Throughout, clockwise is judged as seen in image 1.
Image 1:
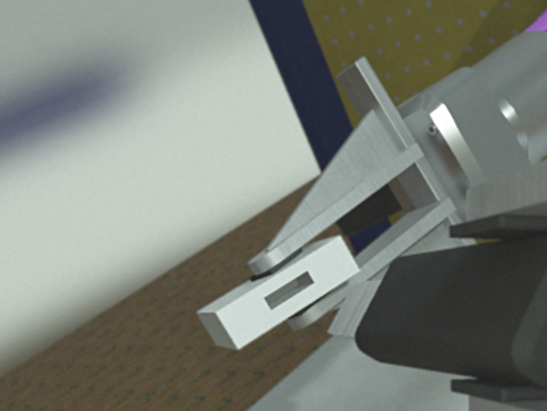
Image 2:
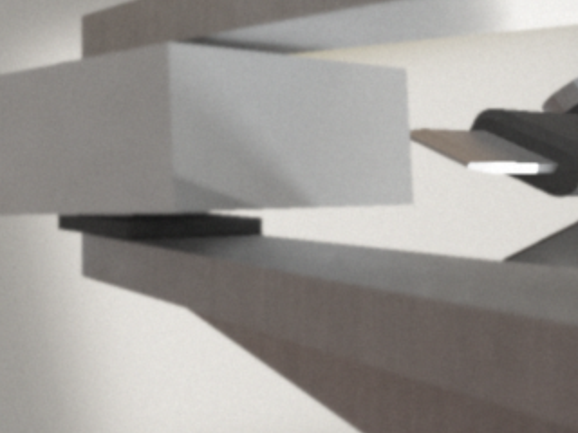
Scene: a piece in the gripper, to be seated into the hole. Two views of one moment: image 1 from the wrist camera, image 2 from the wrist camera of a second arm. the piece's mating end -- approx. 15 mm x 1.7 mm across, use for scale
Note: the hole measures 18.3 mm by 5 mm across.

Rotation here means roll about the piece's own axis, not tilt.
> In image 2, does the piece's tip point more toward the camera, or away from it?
Toward
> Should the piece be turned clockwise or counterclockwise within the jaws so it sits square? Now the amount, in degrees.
Counterclockwise, 30 degrees
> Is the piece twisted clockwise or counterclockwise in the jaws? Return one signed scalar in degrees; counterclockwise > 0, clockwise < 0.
-30
